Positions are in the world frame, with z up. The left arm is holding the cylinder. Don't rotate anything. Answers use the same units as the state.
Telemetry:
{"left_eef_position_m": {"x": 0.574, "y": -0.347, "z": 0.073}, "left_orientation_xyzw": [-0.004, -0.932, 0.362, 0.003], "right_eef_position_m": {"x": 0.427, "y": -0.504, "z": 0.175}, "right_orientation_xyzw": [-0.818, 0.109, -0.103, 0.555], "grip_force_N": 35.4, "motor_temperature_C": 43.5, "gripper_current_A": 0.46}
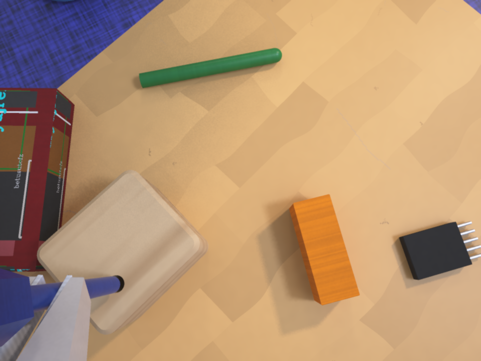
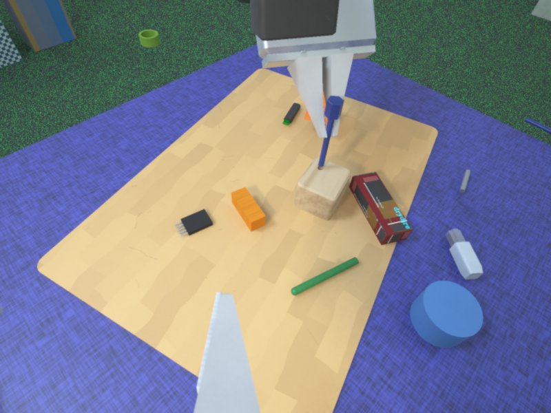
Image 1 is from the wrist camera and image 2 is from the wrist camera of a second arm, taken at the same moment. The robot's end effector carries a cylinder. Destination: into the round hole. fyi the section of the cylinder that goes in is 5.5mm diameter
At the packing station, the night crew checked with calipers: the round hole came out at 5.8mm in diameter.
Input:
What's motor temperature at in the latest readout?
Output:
43.5 C

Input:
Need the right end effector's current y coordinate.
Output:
-0.504 m

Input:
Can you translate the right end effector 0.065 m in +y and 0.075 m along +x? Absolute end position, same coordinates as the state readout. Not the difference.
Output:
{"x": 0.502, "y": -0.439, "z": 0.175}
